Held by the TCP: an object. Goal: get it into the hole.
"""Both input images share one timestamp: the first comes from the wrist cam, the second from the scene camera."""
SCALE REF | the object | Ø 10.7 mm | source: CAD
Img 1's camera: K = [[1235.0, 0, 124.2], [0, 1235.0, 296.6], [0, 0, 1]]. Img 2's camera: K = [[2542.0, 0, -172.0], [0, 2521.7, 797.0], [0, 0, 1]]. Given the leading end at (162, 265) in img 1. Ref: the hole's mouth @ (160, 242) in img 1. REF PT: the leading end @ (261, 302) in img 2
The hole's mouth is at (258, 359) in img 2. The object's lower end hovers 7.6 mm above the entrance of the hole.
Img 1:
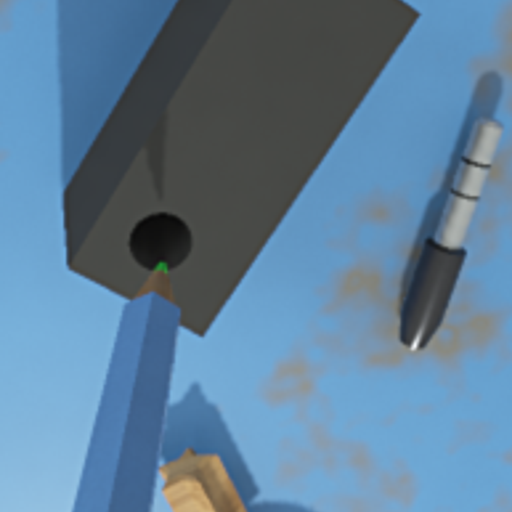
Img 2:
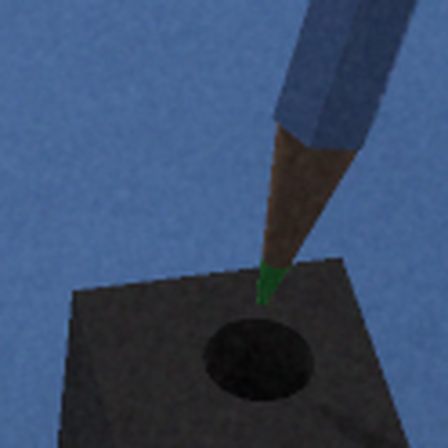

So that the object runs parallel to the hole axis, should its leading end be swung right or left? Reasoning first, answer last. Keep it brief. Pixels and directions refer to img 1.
Leading end at (162, 265)
50 mm back along its center line: (136, 398)
If it were straight, that would be at (196, 400)
The difference has a component of 58.0 px left
At about 6.82 px/mm, that's 58.0 / 6.82 = 8.5 mm
Its back end leans asin(8.5 / 50) = 10° that way, so its leading end points right
Final answer: Left
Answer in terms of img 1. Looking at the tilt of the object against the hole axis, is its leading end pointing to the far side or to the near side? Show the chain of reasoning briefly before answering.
Leading end at (162, 265)
50 mm back along its center line: (136, 398)
If it were straight, that would be at (196, 400)
The difference has a component of 13.6 px to the near side
At about 5.93 px/mm, that's 13.6 / 5.93 = 2.3 mm
Its back end leans asin(2.3 / 50) = 3° that way, so its leading end points to the far side
Final answer: Far side
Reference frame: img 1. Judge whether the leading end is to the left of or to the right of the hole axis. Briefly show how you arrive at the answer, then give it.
Leading end at (162, 265), hole at (160, 242)
Gap along the axis ≈ 7.6 mm
Pushed straight in, it lands at (158, 249)
Its miss has a component of 3.9 px left
Scale that way ≈ 5.31 px/mm
Offset = 3.9 / 5.31 = 0.7 mm
Final answer: Left
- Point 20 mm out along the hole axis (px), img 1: (172, 286)
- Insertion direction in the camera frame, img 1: [-0.07, -0.42, 0.91]
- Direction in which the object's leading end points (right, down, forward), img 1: [0.11, -0.41, 0.90]
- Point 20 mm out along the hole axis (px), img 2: (284, 227)
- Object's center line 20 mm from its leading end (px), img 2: (313, 149)
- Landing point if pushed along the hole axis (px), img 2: (252, 350)
